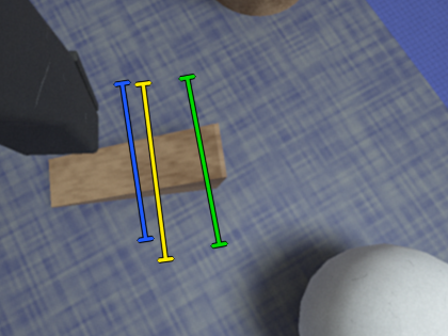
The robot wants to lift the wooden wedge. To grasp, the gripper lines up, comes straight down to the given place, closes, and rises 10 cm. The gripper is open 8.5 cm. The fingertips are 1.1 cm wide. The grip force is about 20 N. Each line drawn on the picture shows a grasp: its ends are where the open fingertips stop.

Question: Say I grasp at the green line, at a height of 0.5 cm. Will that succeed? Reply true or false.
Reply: true
